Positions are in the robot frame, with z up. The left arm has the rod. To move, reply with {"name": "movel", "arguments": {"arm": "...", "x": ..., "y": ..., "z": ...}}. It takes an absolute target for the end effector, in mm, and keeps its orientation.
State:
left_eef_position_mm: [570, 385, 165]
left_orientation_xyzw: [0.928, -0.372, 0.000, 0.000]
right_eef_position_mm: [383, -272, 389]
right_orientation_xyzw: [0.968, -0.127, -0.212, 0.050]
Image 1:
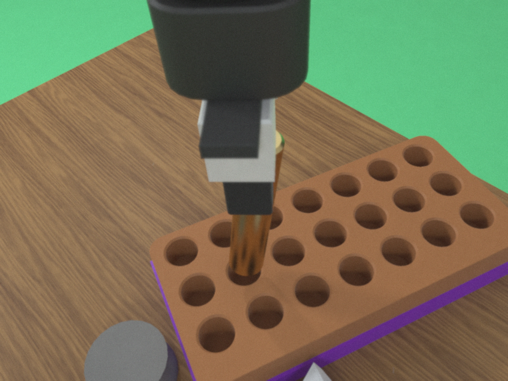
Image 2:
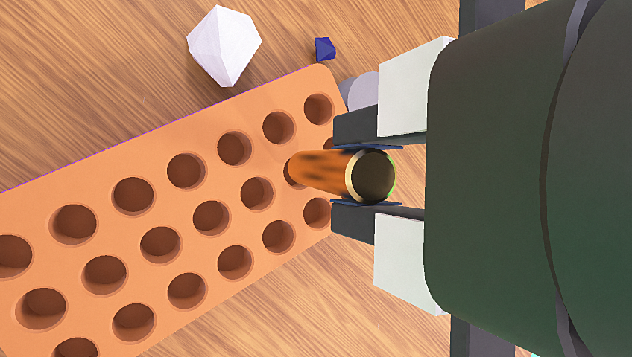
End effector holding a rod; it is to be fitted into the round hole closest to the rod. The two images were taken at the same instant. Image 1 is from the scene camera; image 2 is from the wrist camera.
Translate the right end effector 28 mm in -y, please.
{"name": "movel", "arguments": {"arm": "right", "x": 383, "y": -300, "z": 389}}
